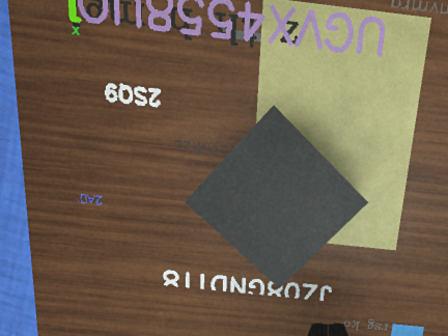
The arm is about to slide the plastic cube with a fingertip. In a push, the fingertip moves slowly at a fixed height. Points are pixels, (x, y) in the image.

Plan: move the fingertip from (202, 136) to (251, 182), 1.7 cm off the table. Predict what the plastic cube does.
It slides, and turns counterclockwise by about 25° (seen from above).
